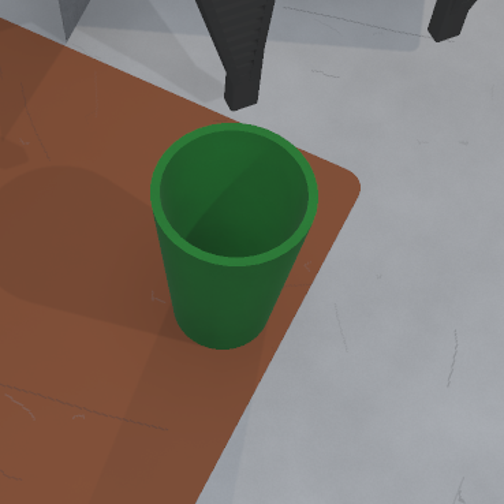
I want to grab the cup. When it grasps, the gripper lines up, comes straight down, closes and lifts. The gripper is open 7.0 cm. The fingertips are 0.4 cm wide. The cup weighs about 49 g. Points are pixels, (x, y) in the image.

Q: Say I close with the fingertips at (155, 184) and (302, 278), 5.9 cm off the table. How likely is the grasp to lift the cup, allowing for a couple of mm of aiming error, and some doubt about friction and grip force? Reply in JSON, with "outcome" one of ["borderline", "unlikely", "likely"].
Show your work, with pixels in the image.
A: Way in: clear.
The fingers overlap it by 3.4 cm from their tips.
Width at the pads: 5.8 cm
Once gripped, the pads press on it head-on.
Weight: about 49 g
Center of mass: (227, 255), 0.3 cm horizontally from the middle of where it's gripped
The pads can hold that.
Answer: {"outcome": "likely"}
